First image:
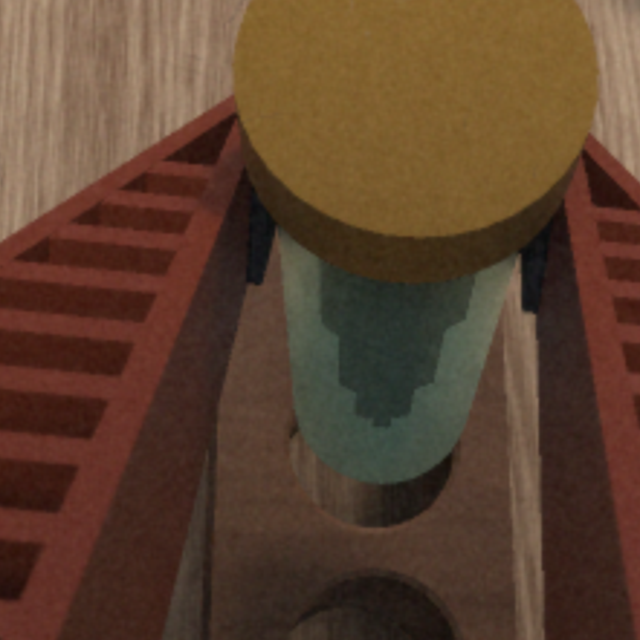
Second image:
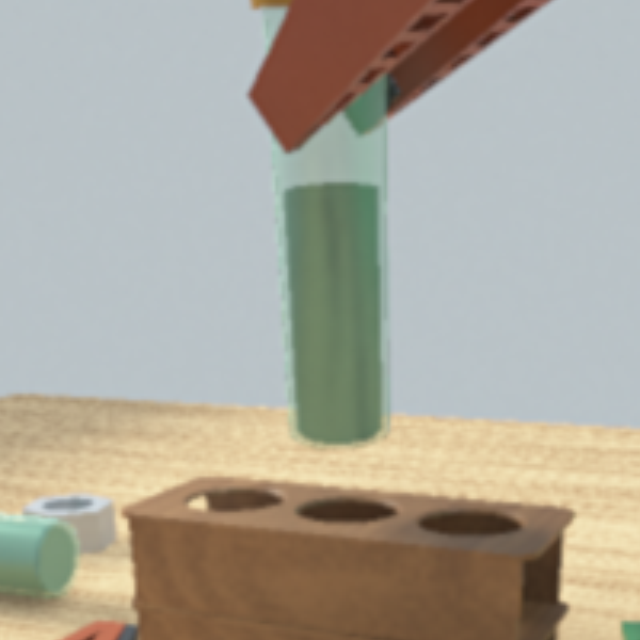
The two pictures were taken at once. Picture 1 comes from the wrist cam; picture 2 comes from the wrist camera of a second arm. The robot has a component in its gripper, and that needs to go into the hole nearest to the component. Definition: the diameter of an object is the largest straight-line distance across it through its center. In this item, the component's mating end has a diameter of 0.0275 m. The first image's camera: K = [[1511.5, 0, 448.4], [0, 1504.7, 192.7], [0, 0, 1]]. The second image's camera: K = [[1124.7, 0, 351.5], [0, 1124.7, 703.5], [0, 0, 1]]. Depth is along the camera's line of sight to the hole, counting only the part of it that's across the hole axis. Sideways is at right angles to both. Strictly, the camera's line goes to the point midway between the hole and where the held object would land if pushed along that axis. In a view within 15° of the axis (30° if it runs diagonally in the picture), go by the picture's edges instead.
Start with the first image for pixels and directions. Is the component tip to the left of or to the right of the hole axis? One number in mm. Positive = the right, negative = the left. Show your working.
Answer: Leading end at [381, 398], hole at [373, 444]
Gap along the axis ≈ 21.1 mm
Pushed straight in, it lands at [361, 436]
Its miss has a component of 14.2 px to the left
Scale that way ≈ 5.9 px/mm
Offset = 14.2 / 5.9 = 2.4 mm
Answer: -2.4
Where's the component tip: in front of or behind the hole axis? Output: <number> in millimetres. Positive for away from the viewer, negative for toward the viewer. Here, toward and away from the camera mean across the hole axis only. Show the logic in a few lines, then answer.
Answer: The first image: leading end at [381, 398], hole at [373, 444]
The second image: leading end at [339, 434], hole at [348, 509]
Let g be the gap along the axis, d the offset away from the first image's camera, and s the offset to the right in the first image
s ≈ -2.4 mm
In the first image it looks 6.8 mm out along the axis: 0.32 g + 0.95 d + 0.01 s = 6.8
In the second image it looks 20.1 mm out along the axis: 0.97 g + 0.2 d + 0.15 s = 20.1
Solving: g = 21.1 mm, d = 0.1 mm
Answer: 0.1
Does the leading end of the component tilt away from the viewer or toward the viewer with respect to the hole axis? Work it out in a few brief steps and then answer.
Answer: Leading end at [381, 398]
50 mm back along its center line: [393, 292]
If it were straight, that would be at [446, 278]
The difference has a component of 36.5 px toward the viewer
At about 7.12 px/mm, that's 36.5 / 7.12 = 5.1 mm
Its rear end leans asin(5.1 / 50) = 6° that way, so its leading end points away from the viewer
Answer: away
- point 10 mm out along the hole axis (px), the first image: [383, 427]
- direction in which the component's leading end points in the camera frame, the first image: [-0.07, 0.39, 0.92]
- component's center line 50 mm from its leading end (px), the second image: [332, 239]
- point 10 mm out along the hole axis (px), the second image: [347, 473]
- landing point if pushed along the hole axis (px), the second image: [341, 510]
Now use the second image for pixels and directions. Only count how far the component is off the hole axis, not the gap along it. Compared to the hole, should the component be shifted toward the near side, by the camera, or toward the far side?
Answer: Toward the far side, 1.4 mm.
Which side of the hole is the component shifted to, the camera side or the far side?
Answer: The camera side, 1.4 mm.
